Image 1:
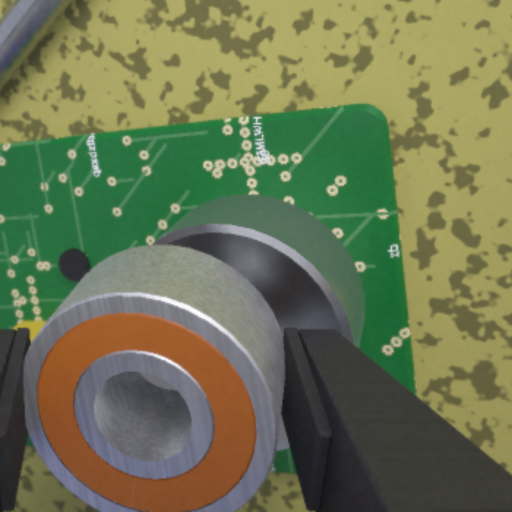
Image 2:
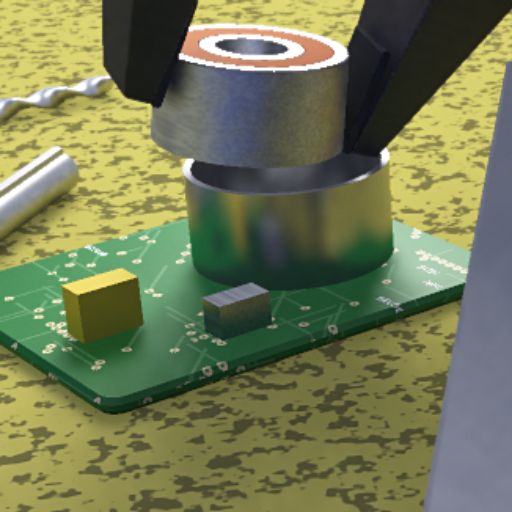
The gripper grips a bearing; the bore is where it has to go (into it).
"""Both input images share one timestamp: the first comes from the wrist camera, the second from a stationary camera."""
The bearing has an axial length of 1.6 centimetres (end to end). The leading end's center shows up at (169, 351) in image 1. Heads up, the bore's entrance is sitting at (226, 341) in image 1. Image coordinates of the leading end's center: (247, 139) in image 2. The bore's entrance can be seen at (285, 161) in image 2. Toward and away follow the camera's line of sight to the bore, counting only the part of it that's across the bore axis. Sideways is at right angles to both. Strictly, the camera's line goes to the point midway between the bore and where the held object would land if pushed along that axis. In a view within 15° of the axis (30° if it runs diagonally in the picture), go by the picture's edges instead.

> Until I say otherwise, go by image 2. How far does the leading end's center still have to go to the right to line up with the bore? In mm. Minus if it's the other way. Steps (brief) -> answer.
Leading end at (247, 139), bore at (285, 161)
Gap along the axis ≈ 5.3 mm
Pushed straight in, it lands at (250, 169)
Its miss has a component of 36.3 px to the left
Scale that way ≈ 5.83 px/mm
Offset = 36.3 / 5.83 = 6.2 mm
=> 6.2
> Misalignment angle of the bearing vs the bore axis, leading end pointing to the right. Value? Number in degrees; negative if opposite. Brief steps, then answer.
Leading end at (247, 139)
10 mm back along its center line: (250, 81)
If it were straight, that would be at (242, 81)
The difference has a component of 7.8 px to the right
At about 5.99 px/mm, that's 7.8 / 5.99 = 1.3 mm
Its tail end leans asin(1.3 / 10) = 7° that way, so its leading end points to the left
=> -7
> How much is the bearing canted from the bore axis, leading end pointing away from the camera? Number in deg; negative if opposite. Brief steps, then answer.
If it were straight, the bearing would be seen about 73° from end-on
It's seen about 74° from end-on
Its tail end leans 74 - 73 = 1° further from the camera, so its leading end points nearer to the camera
=> -1
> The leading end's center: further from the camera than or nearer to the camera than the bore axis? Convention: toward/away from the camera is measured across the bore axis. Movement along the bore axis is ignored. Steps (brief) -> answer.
Image 2: leading end at (247, 139), bore at (285, 161)
Image 1: leading end at (169, 351), bore at (226, 341)
Let g be the gap along the axis, d the offset away from image 2's camera, and s the offset to the right in image 2
s ≈ -6.2 mm
In image 2 it looks 4.1 mm out along the axis: 0.95 g + 0.3 d = 4.1
In image 1 it looks 5.6 mm out along the axis: 0.51 g - 0.86 d - 0.06 s = 5.6
Solving: g = 5.3 mm, d = -3.0 mm
=> nearer
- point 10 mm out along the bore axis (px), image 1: (206, 374)
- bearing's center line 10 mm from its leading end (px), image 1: (153, 390)
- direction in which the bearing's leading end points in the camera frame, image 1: [0.27, -0.25, 0.93]
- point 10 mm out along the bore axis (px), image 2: (281, 104)
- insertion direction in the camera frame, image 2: [0.05, 0.89, 0.46]
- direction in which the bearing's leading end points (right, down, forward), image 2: [-0.08, 0.90, 0.43]
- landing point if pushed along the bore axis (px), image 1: (181, 335)
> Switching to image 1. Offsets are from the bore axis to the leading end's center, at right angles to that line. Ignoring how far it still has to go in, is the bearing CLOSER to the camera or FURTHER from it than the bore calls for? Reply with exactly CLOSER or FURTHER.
FURTHER
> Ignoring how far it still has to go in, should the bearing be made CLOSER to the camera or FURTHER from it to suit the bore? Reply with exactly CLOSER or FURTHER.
CLOSER
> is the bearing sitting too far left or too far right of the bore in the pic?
too far left
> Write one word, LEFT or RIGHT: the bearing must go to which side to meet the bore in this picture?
RIGHT
